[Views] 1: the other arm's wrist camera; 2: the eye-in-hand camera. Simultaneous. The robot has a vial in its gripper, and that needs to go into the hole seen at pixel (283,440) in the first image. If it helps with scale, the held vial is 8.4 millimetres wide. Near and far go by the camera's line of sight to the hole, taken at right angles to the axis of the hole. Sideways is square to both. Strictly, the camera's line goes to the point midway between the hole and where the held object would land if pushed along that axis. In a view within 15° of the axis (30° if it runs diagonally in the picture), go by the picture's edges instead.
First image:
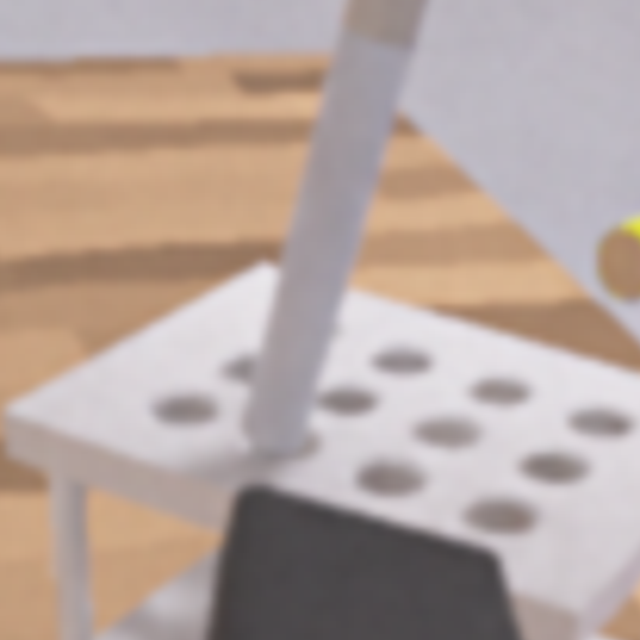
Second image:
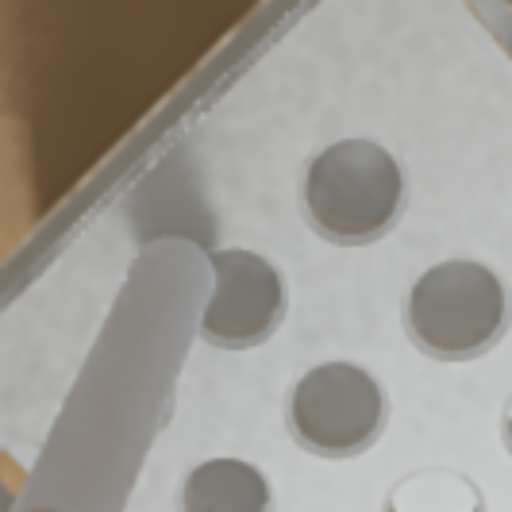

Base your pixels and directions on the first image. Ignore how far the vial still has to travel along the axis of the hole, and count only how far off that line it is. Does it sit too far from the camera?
No.
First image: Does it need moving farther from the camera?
Yes.
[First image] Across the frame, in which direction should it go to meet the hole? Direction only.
right
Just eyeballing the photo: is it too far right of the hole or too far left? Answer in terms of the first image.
It's too far left.
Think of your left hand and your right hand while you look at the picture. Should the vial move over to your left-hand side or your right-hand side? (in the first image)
It should move over to the right-hand side.
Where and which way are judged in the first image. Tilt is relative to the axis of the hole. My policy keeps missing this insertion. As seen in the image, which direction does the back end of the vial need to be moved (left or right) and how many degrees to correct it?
Left, 12 degrees
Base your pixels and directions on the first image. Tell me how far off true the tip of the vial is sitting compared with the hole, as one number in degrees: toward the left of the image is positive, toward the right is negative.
12°
